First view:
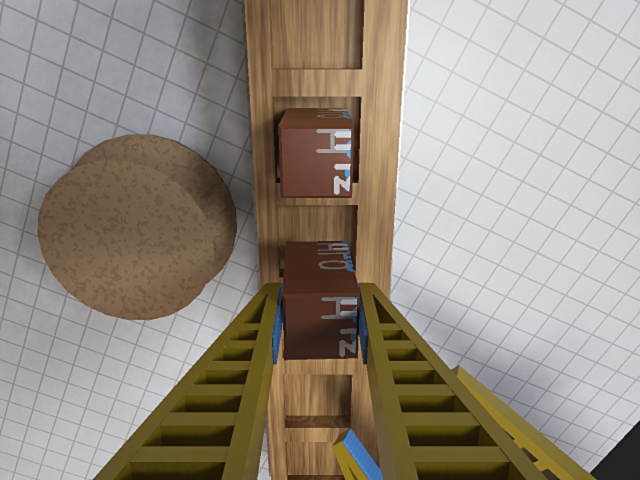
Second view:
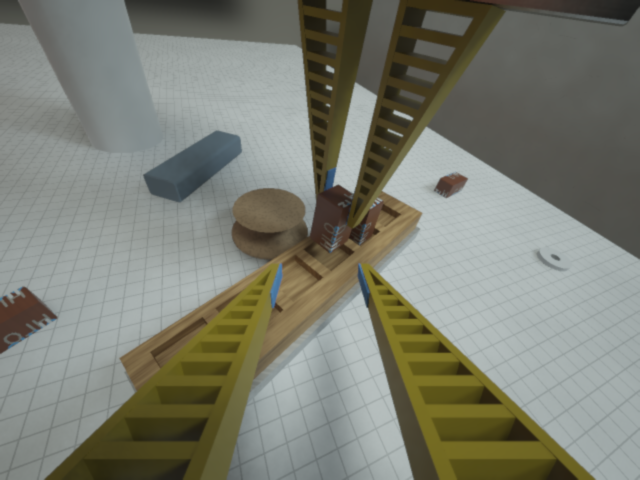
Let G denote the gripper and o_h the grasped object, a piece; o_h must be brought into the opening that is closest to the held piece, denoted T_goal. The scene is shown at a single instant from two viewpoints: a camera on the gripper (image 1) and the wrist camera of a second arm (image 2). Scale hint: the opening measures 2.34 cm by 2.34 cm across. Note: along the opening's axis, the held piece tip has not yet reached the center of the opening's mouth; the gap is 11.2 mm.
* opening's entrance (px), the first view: (317, 242)
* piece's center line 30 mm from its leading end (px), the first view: (320, 324)
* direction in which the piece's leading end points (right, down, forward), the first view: [-0.04, -0.35, 0.94]
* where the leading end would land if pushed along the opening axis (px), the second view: (326, 252)
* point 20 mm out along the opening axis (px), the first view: (316, 272)
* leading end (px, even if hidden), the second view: (328, 240)
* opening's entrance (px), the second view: (329, 250)
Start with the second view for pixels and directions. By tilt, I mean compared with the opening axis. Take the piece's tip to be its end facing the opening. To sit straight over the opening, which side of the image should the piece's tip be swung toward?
Right
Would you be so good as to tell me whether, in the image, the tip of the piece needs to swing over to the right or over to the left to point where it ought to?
It needs to swing 3° over to the right.
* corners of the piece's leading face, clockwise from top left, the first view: (288, 243), (343, 242), (342, 291), (289, 292)
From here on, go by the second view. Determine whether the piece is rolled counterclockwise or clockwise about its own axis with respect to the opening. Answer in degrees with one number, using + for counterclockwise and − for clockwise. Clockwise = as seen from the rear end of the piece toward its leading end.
0
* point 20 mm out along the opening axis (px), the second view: (334, 227)
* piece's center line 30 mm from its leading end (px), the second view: (339, 198)
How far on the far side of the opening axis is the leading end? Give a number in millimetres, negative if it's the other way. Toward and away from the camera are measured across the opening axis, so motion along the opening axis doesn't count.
-2.3
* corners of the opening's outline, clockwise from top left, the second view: (303, 249), (327, 232), (355, 251), (331, 271)
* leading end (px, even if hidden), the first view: (316, 267)
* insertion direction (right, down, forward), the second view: [-0.11, 0.71, 0.69]
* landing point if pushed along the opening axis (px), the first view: (316, 251)
